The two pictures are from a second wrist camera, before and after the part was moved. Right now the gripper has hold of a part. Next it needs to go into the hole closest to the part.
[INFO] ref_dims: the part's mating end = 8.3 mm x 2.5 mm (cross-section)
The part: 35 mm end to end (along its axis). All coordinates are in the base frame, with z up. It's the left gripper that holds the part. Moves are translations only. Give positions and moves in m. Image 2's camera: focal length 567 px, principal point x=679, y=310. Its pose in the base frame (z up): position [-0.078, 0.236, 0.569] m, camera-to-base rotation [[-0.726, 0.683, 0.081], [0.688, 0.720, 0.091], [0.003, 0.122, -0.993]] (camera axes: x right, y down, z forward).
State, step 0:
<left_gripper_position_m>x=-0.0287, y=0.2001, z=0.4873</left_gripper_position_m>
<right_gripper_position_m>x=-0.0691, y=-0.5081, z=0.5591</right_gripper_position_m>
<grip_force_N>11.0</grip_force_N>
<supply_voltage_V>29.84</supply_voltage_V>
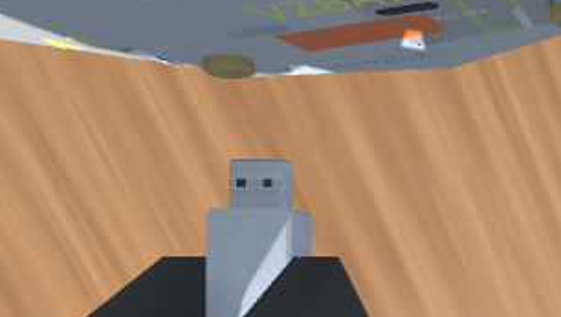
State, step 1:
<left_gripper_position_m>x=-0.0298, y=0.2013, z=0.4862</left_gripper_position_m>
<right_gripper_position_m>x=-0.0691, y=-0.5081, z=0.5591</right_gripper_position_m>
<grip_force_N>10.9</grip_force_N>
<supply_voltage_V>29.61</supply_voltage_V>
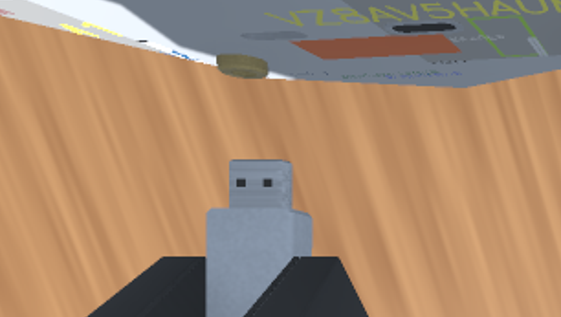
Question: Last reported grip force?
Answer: 10.9 N
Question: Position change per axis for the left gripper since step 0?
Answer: x=-0.0011, y=0.0012, z=-0.0011
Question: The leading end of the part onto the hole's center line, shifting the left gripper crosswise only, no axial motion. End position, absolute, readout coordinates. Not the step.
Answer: x=-0.0328, y=0.2038, z=0.4857
